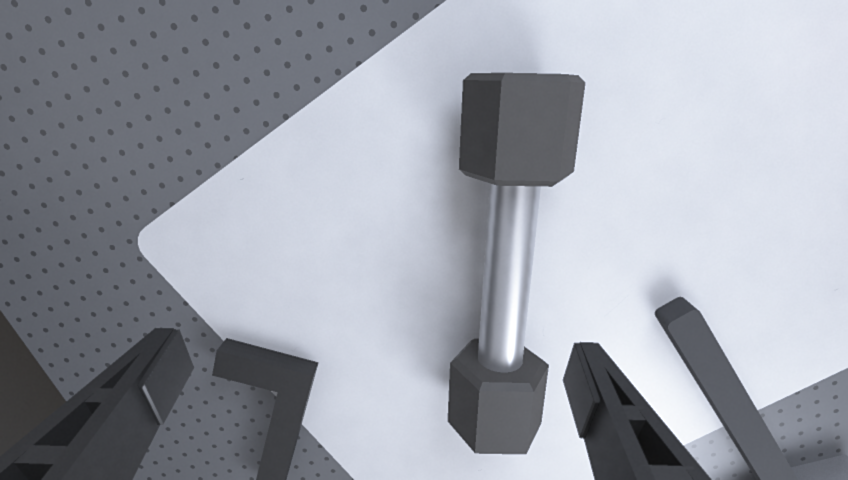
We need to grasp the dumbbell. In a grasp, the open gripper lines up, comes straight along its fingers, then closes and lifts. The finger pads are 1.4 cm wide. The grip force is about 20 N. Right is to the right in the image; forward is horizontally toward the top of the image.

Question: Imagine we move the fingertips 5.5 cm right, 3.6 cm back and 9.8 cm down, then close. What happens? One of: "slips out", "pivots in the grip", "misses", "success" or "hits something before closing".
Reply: misses

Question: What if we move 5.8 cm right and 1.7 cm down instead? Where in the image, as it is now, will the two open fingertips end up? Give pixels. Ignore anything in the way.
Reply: [424, 315] and [757, 326]

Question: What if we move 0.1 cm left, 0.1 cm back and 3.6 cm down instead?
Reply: [241, 290] and [533, 300]

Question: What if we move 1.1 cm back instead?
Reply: [195, 387] and [562, 399]

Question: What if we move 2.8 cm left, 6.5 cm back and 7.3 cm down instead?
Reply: [232, 383] and [443, 390]
